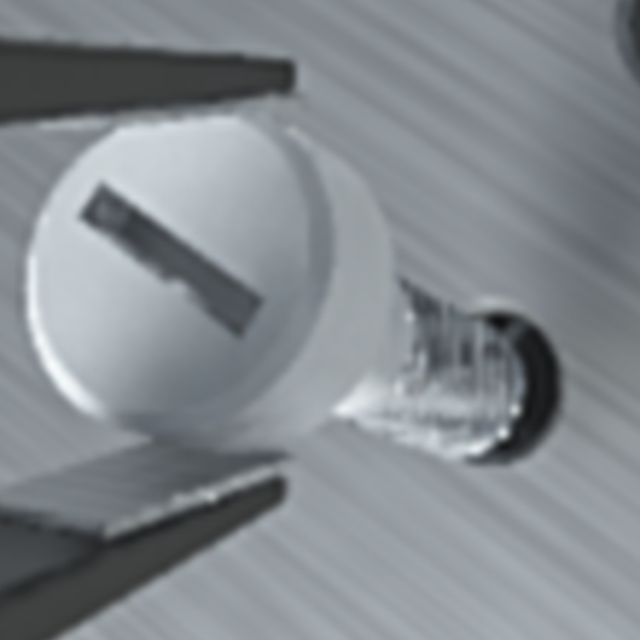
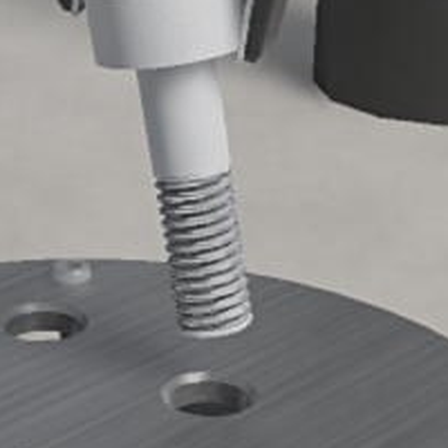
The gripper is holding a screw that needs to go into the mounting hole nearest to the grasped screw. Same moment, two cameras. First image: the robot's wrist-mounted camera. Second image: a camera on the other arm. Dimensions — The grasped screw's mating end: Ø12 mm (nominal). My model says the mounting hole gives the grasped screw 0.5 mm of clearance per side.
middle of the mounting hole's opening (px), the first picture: [491, 381]
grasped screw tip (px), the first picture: [460, 388]
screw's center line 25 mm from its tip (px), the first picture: [341, 334]
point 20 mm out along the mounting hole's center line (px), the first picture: [388, 386]
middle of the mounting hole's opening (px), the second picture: [209, 393]
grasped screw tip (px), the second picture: [215, 325]
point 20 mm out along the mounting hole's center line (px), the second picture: [212, 275]
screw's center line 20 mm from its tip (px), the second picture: [196, 198]
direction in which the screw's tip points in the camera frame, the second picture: [0.14, 0.86, 0.49]
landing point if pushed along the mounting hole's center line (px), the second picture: [214, 387]
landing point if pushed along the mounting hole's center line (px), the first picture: [513, 385]

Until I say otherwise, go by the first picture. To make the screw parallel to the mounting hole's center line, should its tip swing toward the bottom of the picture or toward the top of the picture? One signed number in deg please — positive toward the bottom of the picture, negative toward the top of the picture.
-10.4

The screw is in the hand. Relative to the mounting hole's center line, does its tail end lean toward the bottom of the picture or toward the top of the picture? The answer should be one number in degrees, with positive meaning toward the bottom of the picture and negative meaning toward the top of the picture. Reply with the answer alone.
-10.4

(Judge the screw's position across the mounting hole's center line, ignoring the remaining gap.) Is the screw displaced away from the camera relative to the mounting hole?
No

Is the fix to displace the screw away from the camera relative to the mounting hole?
Yes

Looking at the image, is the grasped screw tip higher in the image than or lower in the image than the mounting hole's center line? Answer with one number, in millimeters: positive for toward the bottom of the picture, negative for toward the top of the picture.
0.4

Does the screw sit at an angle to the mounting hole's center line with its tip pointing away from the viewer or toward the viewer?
away

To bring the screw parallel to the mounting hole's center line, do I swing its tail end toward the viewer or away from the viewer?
away
